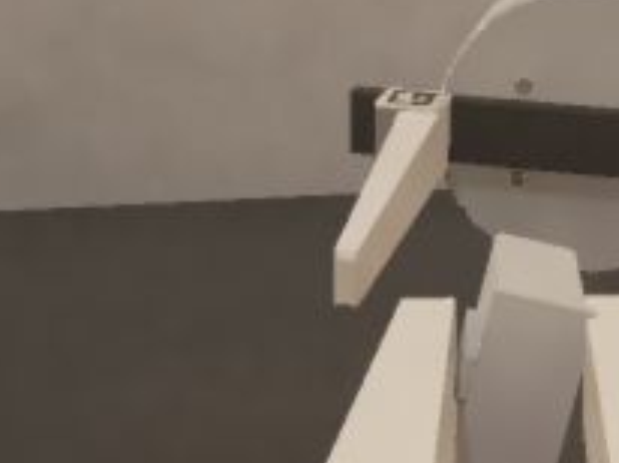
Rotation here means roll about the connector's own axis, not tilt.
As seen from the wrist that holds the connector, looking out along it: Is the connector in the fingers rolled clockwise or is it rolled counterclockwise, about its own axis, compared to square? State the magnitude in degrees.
15 degrees clockwise
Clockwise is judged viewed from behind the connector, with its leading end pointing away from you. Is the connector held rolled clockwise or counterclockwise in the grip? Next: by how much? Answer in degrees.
15 degrees clockwise
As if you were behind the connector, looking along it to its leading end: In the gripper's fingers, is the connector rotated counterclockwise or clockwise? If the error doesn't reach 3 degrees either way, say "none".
Clockwise
